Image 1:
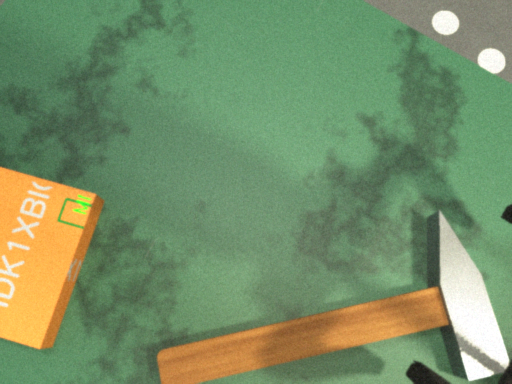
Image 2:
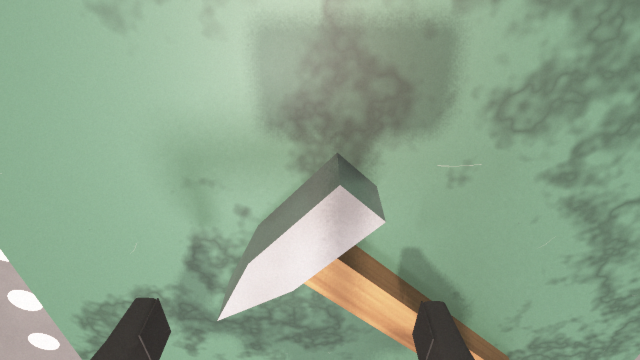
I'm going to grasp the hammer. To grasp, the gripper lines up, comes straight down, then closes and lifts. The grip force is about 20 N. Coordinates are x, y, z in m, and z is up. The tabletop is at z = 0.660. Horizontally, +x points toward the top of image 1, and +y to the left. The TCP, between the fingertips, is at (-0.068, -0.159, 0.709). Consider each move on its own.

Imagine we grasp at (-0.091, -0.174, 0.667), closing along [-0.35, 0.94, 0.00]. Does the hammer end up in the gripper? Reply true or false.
true

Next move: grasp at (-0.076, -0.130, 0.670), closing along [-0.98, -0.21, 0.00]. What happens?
It's held firmly, and lifts cleanly.

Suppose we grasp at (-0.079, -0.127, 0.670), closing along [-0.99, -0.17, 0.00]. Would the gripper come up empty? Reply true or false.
false

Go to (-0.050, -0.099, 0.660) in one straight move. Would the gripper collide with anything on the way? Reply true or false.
true

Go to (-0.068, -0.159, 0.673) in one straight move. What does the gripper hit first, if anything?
Nothing

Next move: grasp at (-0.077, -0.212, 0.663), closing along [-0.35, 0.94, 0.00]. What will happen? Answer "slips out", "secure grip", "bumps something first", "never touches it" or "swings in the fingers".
bumps something first

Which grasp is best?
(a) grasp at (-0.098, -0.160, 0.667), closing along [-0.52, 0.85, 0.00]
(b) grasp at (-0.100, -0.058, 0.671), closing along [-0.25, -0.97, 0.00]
(a)

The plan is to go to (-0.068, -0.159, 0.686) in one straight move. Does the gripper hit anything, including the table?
No.
